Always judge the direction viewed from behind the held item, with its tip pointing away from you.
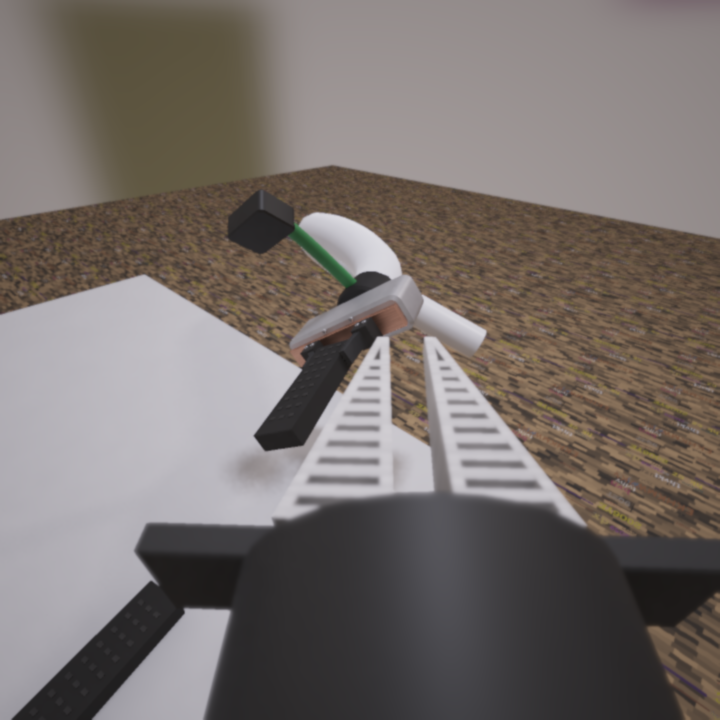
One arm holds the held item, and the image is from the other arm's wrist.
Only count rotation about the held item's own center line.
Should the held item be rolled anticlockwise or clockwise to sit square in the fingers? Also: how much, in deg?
6 deg clockwise
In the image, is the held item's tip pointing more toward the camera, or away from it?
Toward
